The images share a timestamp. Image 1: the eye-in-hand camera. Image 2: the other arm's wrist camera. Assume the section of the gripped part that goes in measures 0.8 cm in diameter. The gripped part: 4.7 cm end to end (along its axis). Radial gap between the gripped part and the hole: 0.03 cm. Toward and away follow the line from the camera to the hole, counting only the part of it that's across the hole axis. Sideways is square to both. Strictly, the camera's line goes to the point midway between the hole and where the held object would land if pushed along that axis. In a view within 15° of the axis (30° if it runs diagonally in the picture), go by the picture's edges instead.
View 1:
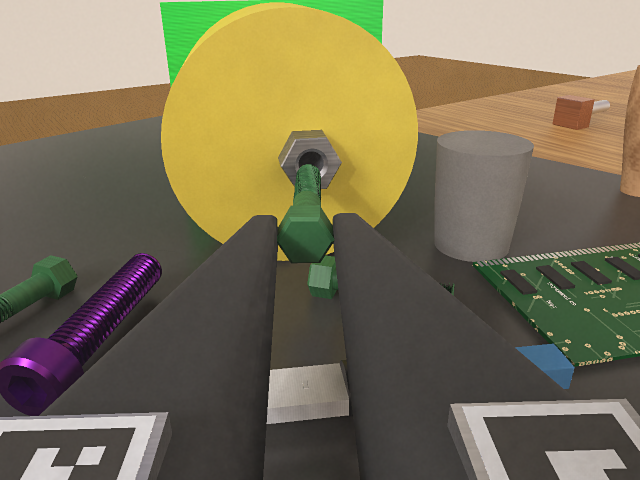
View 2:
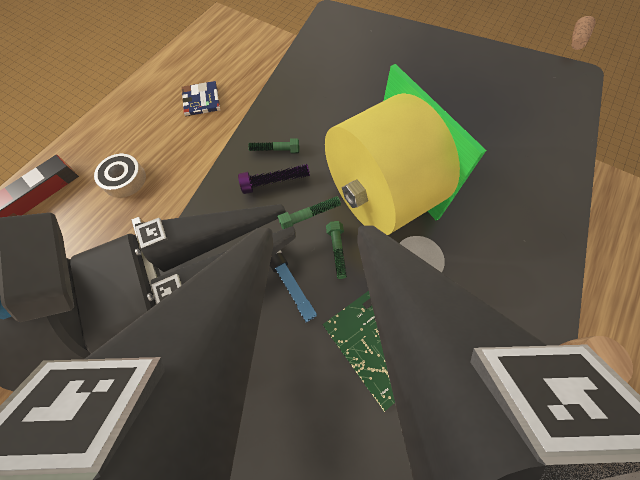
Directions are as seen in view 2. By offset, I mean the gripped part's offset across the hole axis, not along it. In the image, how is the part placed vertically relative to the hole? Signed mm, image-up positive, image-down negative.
+2 mm
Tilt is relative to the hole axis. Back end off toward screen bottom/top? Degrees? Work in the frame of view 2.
Toward screen top, 8°
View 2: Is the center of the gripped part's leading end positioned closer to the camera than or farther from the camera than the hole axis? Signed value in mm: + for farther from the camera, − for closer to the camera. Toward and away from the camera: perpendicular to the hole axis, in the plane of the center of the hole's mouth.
2
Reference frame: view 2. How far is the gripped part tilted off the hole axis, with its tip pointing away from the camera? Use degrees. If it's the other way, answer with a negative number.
-4
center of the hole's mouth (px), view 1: (311, 164)
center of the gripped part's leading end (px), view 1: (308, 175)
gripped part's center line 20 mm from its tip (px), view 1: (307, 199)
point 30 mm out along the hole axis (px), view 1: (327, 197)
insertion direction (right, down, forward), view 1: [-0.15, -0.43, 0.89]
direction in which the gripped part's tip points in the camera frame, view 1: [0.01, -0.44, 0.90]
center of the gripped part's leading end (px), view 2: (339, 200)
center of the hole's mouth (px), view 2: (349, 197)
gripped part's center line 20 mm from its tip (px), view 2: (314, 210)
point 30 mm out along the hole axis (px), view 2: (315, 216)
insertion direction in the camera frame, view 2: [0.84, -0.50, 0.21]
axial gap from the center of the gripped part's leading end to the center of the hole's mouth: 8 mm
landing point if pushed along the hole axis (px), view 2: (347, 196)
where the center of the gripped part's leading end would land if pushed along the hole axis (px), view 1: (305, 168)
